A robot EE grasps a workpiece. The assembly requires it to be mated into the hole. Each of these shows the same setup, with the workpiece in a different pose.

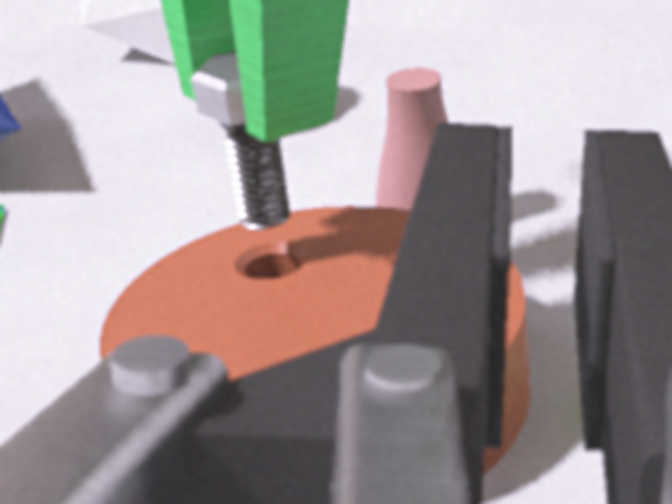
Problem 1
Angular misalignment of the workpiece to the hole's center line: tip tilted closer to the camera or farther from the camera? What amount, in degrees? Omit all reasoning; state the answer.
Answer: 0°
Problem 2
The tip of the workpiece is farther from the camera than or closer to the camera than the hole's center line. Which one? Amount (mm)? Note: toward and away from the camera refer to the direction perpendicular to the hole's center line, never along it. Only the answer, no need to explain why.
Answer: Farther, 2 mm
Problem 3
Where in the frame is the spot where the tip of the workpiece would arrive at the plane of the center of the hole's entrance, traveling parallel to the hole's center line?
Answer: [271, 256]

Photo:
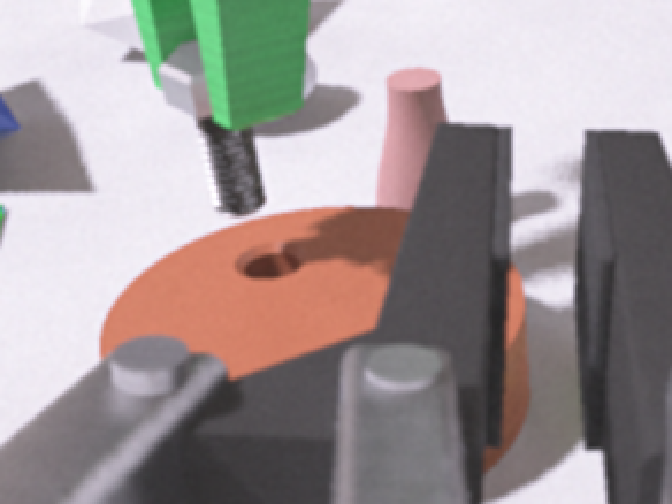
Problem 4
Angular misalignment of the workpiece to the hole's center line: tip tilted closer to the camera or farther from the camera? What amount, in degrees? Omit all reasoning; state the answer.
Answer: Farther, 4°
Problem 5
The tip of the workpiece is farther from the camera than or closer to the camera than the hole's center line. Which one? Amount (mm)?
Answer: Farther, 1 mm
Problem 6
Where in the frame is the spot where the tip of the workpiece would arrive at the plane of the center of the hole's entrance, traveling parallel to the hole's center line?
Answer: [249, 260]

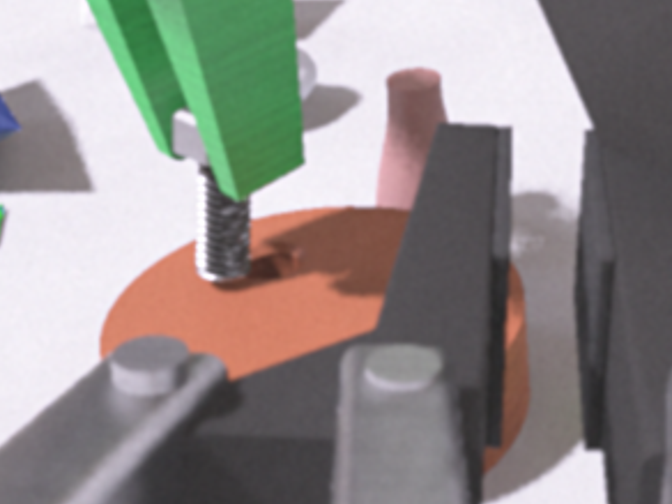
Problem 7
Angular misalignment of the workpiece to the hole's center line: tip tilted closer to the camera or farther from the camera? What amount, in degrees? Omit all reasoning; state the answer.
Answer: Closer, 6°
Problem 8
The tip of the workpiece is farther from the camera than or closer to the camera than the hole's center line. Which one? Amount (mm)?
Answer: Closer, 4 mm
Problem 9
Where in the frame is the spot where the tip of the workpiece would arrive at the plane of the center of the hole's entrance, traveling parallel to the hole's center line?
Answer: [225, 280]

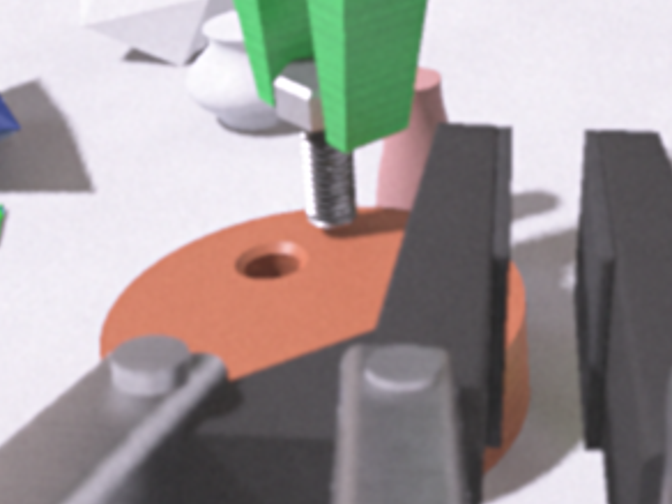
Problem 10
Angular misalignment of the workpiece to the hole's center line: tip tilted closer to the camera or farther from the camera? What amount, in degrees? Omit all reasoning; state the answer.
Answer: Farther, 4°
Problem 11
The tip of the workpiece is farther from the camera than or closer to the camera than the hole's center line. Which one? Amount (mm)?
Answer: Farther, 9 mm
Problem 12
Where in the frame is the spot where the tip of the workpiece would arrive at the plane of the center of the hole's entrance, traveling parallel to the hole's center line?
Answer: [334, 228]
